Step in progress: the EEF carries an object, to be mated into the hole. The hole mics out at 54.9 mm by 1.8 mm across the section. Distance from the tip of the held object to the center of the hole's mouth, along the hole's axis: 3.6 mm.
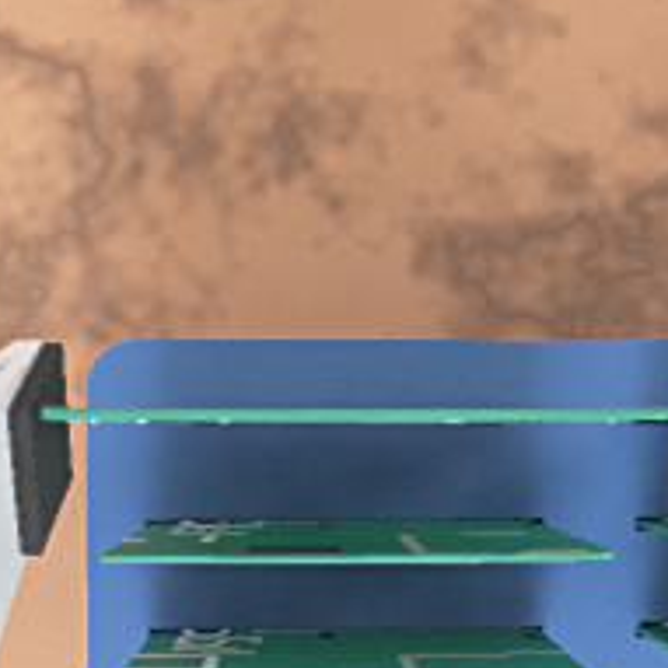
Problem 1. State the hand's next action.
It's lined up and straight, so guide it straight in.
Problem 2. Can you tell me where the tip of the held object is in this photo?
(346, 419)
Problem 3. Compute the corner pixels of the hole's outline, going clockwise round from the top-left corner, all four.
(151, 410), (537, 411), (538, 423), (151, 423)
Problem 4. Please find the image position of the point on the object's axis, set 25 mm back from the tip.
(352, 418)
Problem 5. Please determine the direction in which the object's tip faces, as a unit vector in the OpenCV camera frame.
[-0.10, 0.09, 0.99]
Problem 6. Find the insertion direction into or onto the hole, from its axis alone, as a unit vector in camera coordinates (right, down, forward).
[-0.10, 0.09, 0.99]
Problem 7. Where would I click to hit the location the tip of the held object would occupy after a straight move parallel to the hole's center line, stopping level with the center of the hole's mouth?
(345, 420)
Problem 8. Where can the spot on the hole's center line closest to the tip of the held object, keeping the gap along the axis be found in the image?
(346, 417)
